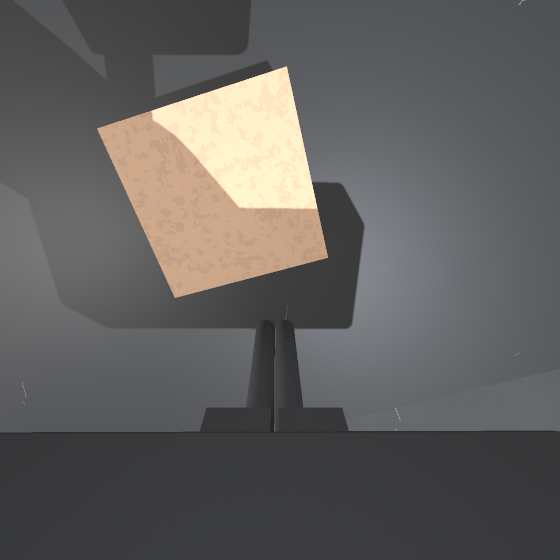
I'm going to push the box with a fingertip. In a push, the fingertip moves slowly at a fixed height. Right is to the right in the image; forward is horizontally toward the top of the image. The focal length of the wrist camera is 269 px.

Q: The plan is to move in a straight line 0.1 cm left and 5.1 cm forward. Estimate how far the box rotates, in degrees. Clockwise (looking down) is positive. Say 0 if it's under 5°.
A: -12

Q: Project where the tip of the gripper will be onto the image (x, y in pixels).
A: (271, 227)

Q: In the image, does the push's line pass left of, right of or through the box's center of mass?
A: Right of it
